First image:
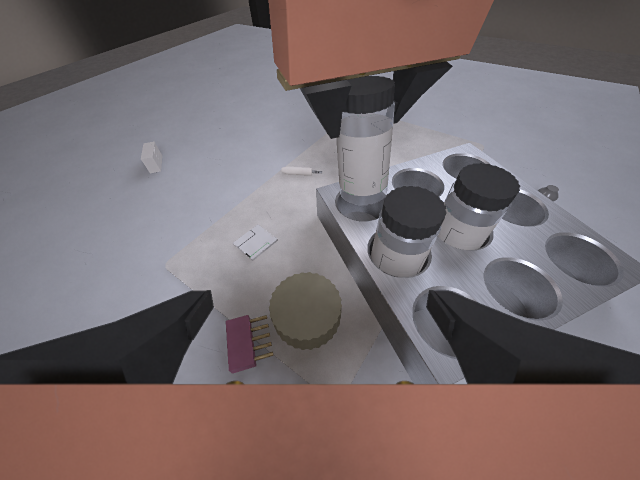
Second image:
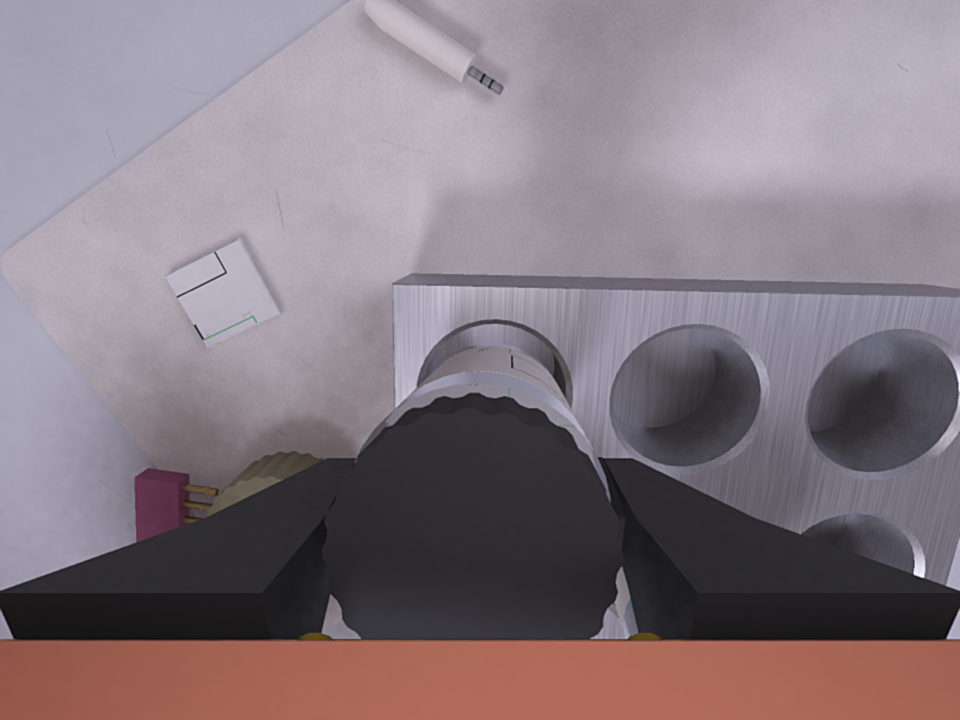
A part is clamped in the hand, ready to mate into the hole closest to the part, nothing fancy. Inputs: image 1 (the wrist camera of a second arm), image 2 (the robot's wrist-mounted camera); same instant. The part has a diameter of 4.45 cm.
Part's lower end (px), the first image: (363, 192)
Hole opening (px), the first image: (362, 201)
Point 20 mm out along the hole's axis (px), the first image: (364, 186)
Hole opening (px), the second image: (494, 396)
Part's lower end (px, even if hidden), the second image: (492, 412)
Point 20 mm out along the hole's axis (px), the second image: (494, 417)
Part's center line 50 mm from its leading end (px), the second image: (484, 461)
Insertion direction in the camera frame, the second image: [0.03, -0.24, 0.97]
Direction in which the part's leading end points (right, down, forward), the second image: [0.06, -0.12, 0.99]
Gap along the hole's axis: 13 mm
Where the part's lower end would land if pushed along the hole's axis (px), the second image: (492, 399)
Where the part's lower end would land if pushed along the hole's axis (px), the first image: (361, 202)

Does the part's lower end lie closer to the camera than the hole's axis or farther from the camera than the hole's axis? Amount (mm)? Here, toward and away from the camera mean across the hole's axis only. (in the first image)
Closer, 1 mm

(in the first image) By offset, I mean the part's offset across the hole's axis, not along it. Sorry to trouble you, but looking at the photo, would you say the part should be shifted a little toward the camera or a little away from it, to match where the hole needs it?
away

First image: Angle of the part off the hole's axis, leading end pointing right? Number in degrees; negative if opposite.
6

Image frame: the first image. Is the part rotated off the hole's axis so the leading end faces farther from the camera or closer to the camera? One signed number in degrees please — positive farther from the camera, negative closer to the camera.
-5
